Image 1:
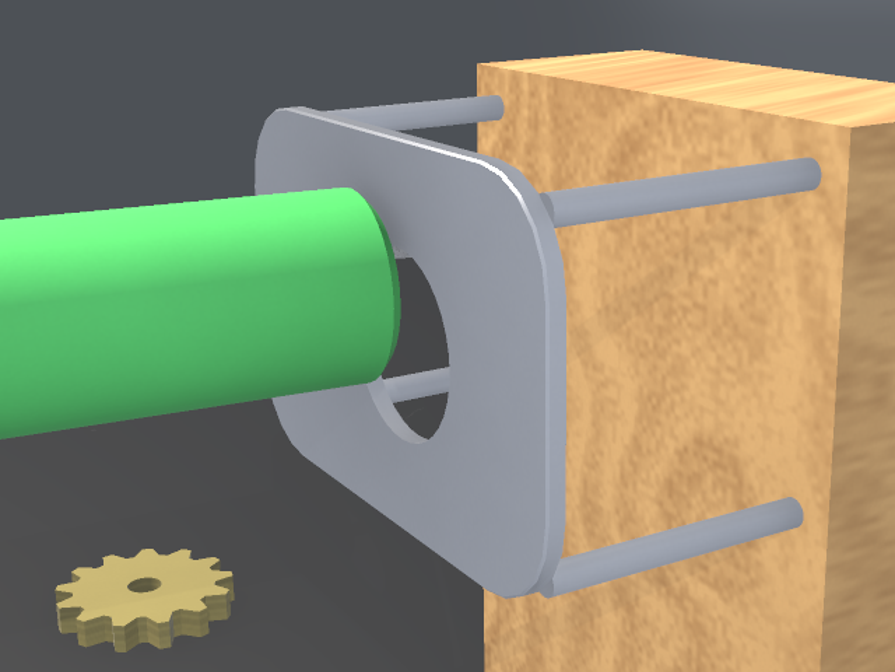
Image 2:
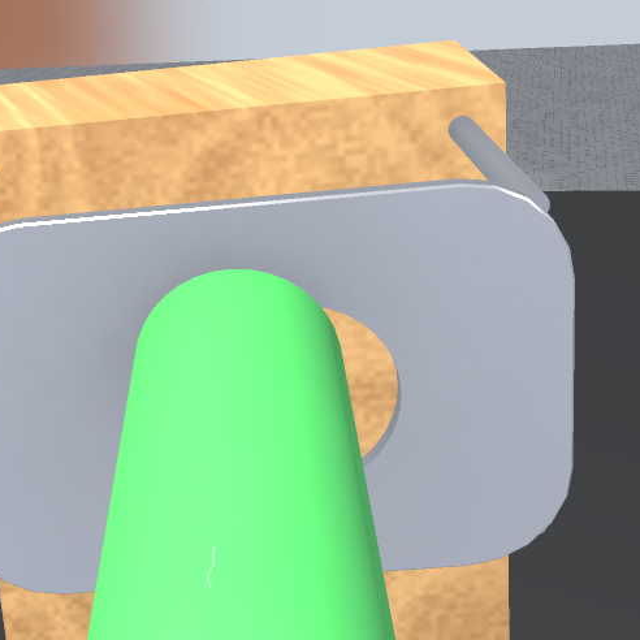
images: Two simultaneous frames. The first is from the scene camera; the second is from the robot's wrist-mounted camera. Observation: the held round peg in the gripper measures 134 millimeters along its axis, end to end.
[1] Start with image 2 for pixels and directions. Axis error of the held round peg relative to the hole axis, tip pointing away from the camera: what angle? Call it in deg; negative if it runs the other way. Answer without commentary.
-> 1.2
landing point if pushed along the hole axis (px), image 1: (372, 283)
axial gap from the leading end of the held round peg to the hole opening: 1.1 mm
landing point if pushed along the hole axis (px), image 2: (237, 358)
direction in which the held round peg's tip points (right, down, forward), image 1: [0.90, -0.13, 0.41]
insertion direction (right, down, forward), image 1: [0.87, -0.16, 0.47]
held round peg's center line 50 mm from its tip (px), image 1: (56, 322)
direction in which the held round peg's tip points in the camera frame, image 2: [0.11, -0.32, 0.94]
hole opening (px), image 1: (399, 344)
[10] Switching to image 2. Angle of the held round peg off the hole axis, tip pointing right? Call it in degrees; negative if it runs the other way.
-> 3.9
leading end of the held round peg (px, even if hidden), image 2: (237, 361)
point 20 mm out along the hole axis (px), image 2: (314, 460)
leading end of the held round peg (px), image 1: (365, 284)
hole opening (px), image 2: (298, 400)
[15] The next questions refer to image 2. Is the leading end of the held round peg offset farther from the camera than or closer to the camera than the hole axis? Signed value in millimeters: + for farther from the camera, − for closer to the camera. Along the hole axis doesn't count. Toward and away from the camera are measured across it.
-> -9.4
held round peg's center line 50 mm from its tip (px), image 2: (238, 524)
